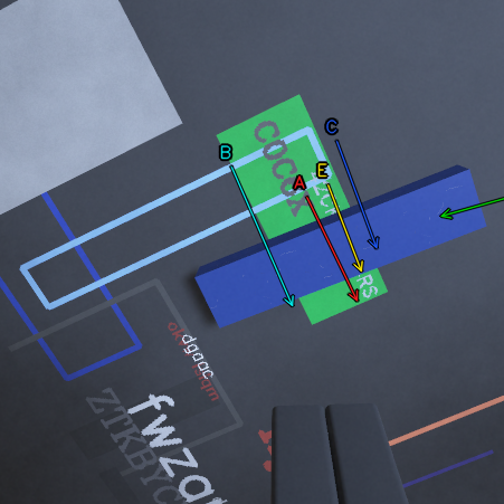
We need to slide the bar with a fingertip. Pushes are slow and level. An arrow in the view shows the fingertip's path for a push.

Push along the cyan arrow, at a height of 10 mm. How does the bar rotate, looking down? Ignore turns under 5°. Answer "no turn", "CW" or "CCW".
CCW
